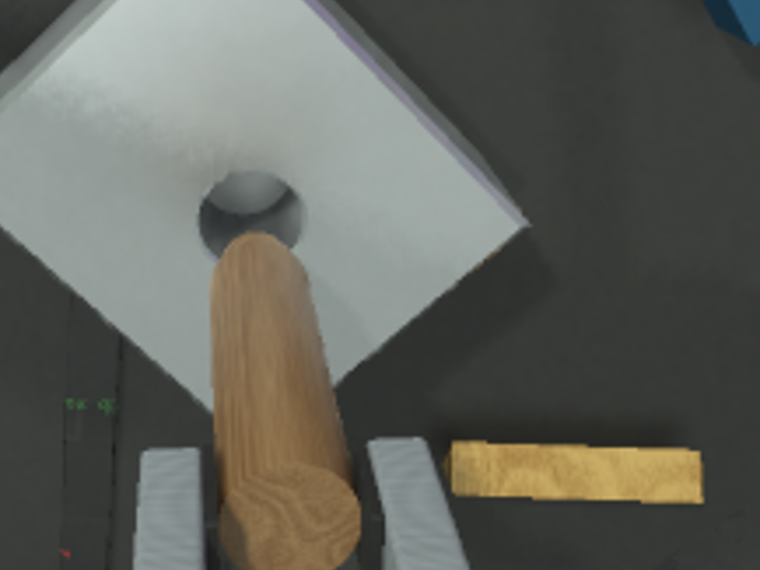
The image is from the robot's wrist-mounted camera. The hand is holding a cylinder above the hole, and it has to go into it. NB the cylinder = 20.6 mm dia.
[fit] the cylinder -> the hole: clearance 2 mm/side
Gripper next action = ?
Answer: It's lined up and straight, so guide it straight in.

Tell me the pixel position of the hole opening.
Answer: (251, 222)

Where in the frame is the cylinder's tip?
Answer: (255, 261)

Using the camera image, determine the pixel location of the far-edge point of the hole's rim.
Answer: (257, 269)

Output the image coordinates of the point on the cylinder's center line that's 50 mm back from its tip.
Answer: (272, 387)

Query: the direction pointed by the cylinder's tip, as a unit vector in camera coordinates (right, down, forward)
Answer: [-0.04, -0.31, 0.95]

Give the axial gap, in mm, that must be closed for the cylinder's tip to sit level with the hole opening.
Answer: 19.0 mm

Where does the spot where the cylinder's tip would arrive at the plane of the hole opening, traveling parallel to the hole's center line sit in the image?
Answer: (251, 226)

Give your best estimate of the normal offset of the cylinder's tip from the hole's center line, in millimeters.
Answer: 0.9 mm
